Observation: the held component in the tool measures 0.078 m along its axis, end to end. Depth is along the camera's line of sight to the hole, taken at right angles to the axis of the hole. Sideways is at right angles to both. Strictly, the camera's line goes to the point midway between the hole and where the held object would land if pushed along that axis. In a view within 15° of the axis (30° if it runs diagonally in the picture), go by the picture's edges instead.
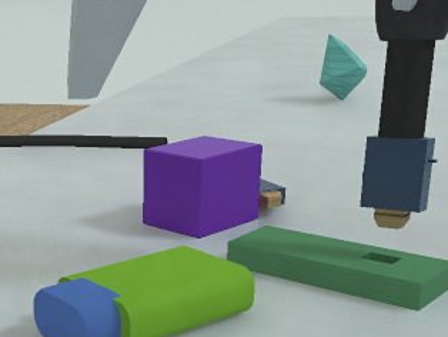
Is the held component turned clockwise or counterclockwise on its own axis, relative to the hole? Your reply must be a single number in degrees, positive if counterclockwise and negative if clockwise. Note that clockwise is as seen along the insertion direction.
3
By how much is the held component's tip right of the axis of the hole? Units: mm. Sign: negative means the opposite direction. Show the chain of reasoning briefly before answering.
Leading end at [390, 227], hole at [381, 258]
Gap along the axis ≈ 8.8 mm
Pushed straight in, it lands at [387, 254]
Its miss has a component of 5.6 px right
Scale that way ≈ 3.6 px/mm
Offset = 5.6 / 3.6 = 1.6 mm
Answer: 1.6
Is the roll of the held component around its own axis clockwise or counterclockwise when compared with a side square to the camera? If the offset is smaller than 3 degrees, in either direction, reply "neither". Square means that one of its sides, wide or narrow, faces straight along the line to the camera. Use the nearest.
clockwise
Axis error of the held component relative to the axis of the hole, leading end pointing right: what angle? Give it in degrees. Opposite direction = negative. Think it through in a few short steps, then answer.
Leading end at [390, 227]
50 mm back along its center line: [410, 53]
If it were straight, that would be at [412, 54]
The difference has a component of 2.2 px left
At about 3.9 px/mm, that's 2.2 / 3.9 = 0.6 mm
Its top leans asin(0.6 / 50) = 1° that way, so its leading end points right
Answer: 1
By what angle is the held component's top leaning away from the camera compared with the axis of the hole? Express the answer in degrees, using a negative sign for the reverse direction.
6
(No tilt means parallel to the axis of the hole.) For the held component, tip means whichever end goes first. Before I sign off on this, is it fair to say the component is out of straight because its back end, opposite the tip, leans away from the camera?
Yes
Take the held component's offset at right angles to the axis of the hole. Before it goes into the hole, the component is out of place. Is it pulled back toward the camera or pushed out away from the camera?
Pushed out
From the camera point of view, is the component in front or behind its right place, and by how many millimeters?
Behind, 3.6 mm
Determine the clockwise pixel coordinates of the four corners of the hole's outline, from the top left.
[360, 257], [370, 252], [402, 258], [392, 264]
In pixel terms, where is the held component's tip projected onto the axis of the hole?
[384, 230]
